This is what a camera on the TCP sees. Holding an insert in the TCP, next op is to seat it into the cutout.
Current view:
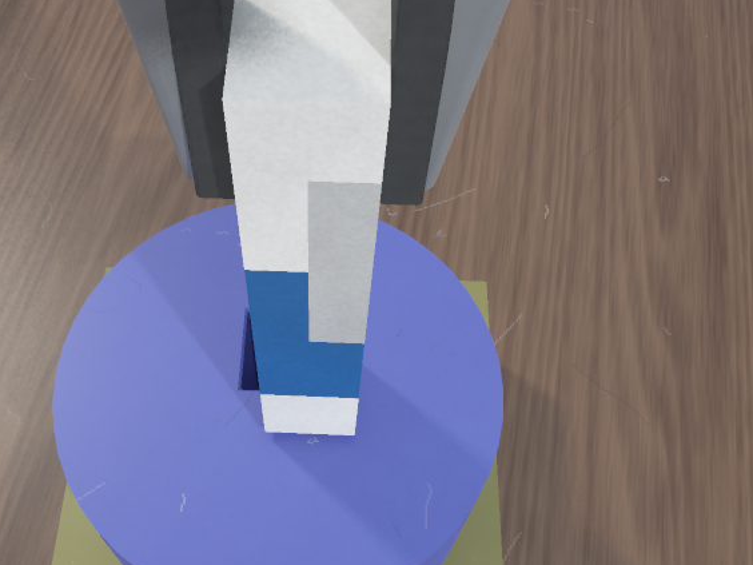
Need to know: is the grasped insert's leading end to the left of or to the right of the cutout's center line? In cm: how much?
right, 0.4 cm

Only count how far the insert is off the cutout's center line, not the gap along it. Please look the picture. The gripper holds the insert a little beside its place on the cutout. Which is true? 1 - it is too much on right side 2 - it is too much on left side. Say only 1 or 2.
1

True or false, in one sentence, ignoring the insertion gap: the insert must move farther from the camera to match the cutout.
True, it must move farther from the camera.

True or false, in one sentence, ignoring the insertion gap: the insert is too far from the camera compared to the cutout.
False, it is not too far from the camera.
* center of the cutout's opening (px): [288, 350]
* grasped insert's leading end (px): [311, 392]
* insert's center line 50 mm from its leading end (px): [311, 251]
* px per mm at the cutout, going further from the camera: 4.4
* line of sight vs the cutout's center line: 27 degrees
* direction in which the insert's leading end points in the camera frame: [0.02, 0.48, 0.88]
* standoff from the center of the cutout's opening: 0.2 cm
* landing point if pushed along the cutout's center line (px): [311, 396]
